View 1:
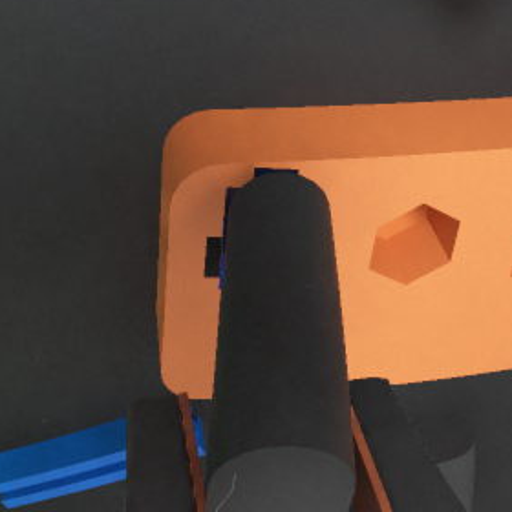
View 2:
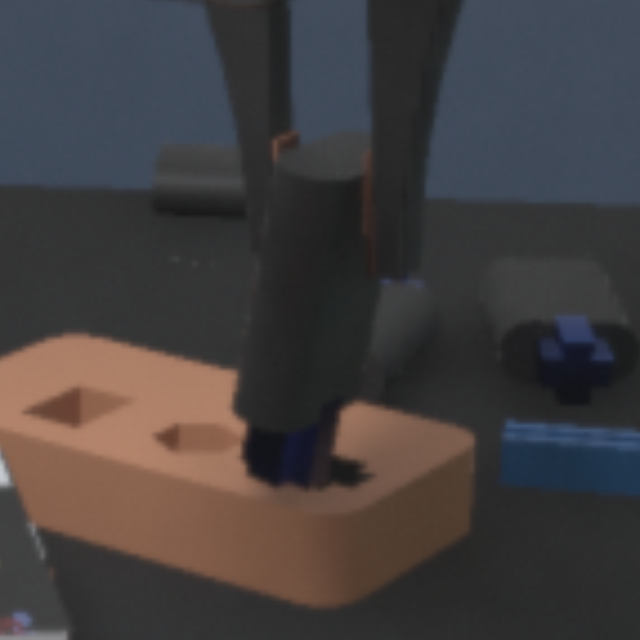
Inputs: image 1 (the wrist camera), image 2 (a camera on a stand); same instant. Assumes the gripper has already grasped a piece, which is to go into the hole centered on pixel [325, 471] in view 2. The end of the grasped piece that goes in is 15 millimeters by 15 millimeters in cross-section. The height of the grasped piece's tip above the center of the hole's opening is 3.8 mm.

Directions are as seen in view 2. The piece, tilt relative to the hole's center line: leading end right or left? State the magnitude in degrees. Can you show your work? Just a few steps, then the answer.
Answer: Leading end at (283, 471)
50 mm back along its center line: (331, 214)
If it were straight, that would be at (292, 203)
The difference has a component of 39.3 px right
At about 5.74 px/mm, that's 39.3 / 5.74 = 6.8 mm
Its tail end leans asin(6.8 / 50) = 8° that way, so its leading end points left
=> left, 8°

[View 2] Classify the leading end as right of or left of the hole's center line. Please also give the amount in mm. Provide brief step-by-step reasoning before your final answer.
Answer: Leading end at (283, 471), hole at (325, 471)
Gap along the axis ≈ 3.8 mm
Pushed straight in, it lands at (282, 491)
Its miss has a component of 41.7 px left
Scale that way ≈ 5.45 px/mm
Offset = 41.7 / 5.45 = 7.7 mm
=> left, 7.7 mm

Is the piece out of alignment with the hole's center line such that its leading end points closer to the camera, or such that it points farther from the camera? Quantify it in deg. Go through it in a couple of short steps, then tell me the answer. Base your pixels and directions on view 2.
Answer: If it were straight, the piece would be seen about 69° from end-on
It's seen about 65° from end-on
Its tail end leans 69 - 65 = 4° closer to the camera, so its leading end points farther from the camera
=> farther, 4°

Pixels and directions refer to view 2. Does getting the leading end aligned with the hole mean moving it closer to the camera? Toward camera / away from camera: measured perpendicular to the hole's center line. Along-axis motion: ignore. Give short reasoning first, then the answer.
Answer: View 2: leading end at (283, 471), hole at (325, 471)
View 1: leading end at (272, 206), hole at (255, 256)
Let g be the gap along the axis, d the offset away from view 2's camera, and s the offset to the right in view 2
s ≈ -7.7 mm
In view 2 it looks -0.3 mm out along the axis: 0.93 g + 0.36 d = -0.3
In view 1 it looks -7.0 mm out along the axis: 0.64 g + 0.74 d + 0.21 s = -7.0
Solving: g = 3.7 mm, d = -10.5 mm
=> no

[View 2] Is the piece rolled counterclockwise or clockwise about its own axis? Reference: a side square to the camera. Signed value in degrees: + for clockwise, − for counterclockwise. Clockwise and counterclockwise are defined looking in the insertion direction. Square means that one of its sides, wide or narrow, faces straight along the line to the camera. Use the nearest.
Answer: 29

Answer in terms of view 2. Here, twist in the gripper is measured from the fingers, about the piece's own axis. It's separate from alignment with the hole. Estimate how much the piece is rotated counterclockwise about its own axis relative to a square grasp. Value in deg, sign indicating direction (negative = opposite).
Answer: 0

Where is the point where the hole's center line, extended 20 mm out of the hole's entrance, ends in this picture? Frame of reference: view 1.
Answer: (274, 336)

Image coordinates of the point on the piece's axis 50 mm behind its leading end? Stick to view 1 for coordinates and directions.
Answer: (272, 457)

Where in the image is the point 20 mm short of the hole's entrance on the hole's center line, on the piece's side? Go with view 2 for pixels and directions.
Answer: (329, 369)

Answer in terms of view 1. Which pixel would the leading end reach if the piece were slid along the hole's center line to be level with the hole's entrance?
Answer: (267, 192)
